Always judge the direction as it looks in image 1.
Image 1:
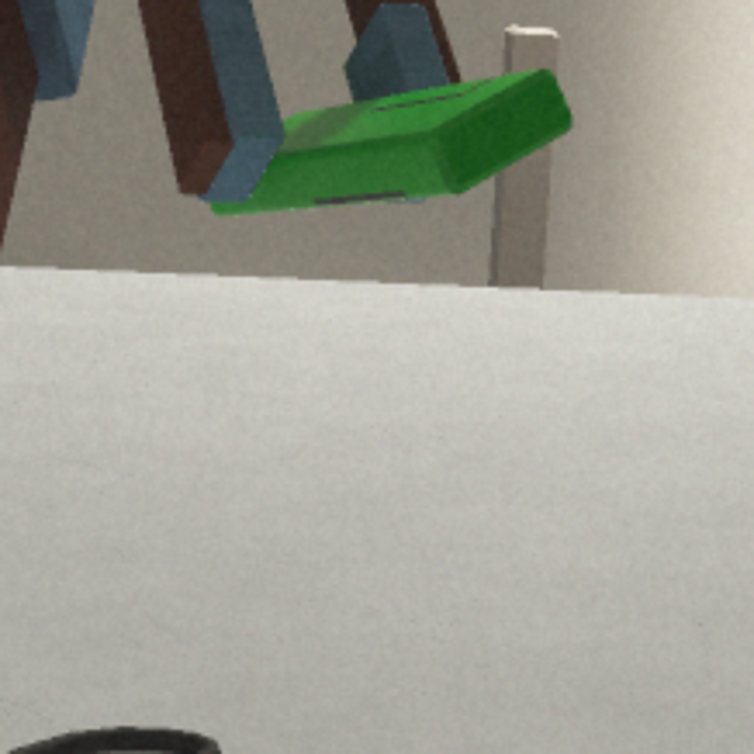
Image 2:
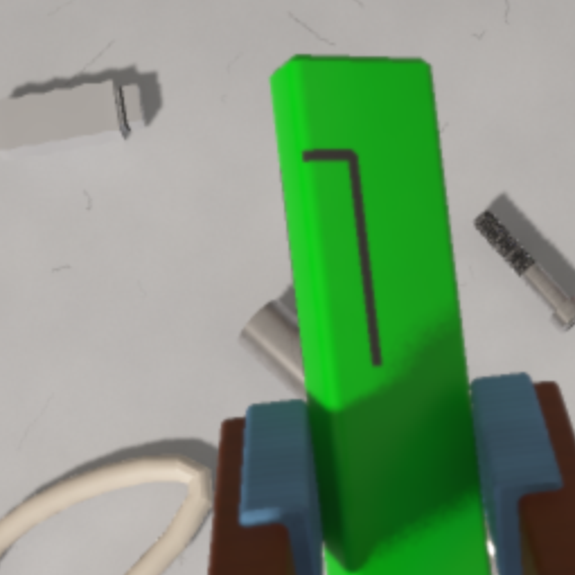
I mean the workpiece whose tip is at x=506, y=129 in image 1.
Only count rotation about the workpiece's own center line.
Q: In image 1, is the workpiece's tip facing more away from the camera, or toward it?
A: toward
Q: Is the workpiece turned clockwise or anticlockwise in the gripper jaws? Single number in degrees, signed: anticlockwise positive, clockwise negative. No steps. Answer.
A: 26
